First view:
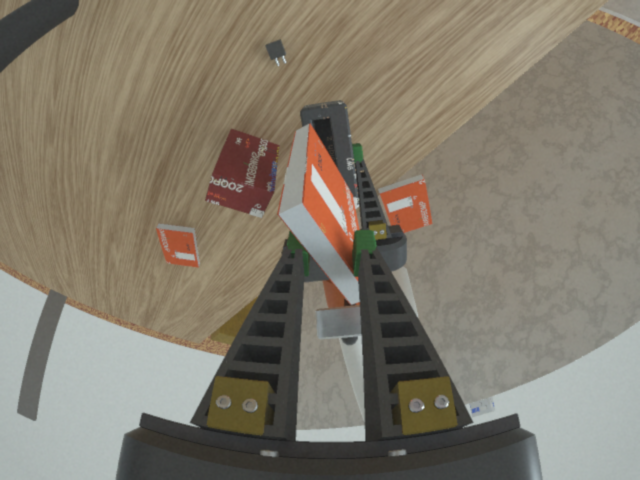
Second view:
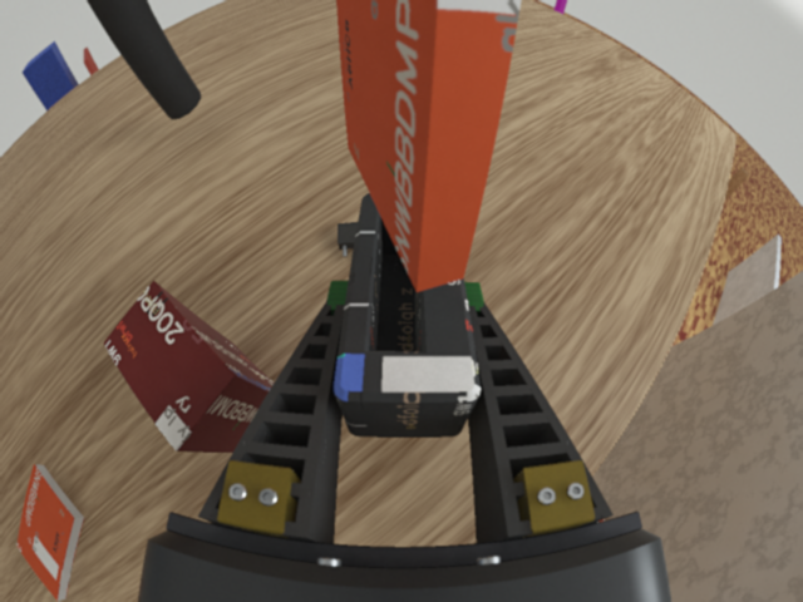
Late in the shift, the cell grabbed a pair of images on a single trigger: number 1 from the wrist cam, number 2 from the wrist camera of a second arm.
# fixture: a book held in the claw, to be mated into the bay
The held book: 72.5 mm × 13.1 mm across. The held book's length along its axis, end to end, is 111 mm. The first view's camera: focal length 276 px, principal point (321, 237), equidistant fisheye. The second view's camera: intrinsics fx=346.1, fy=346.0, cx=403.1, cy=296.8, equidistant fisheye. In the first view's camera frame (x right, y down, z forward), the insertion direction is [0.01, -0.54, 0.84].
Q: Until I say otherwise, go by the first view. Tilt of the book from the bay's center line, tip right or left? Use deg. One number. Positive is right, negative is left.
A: -1
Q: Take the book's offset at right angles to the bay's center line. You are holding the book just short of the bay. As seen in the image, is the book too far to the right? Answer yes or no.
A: No
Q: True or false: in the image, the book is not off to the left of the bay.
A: False
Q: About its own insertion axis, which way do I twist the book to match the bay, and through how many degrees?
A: Clockwise, through 20 degrees.
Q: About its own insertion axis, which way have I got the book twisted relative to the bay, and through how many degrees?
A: Counterclockwise, through 20 degrees.
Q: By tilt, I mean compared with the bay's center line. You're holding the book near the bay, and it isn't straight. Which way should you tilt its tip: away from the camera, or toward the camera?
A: away
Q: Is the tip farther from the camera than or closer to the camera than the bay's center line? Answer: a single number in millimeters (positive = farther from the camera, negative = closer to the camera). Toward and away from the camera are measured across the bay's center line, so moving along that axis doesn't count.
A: -3
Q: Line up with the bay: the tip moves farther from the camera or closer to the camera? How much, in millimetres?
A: Farther, 3 mm
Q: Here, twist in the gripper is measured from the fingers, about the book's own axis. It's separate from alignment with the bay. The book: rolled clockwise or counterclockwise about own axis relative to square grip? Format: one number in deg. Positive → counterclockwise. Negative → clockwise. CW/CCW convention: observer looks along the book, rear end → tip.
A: 29
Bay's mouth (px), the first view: (327, 160)
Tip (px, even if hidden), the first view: (325, 164)
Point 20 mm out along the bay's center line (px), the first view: (327, 167)
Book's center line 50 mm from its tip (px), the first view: (327, 196)
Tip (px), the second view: (394, 201)
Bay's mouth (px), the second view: (396, 260)
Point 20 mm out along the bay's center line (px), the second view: (397, 213)
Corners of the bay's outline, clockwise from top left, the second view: (380, 203), (415, 203), (422, 349), (368, 348)
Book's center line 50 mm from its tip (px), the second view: (394, 46)
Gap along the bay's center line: 23 mm
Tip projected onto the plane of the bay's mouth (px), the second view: (394, 254)
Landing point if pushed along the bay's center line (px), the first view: (325, 156)
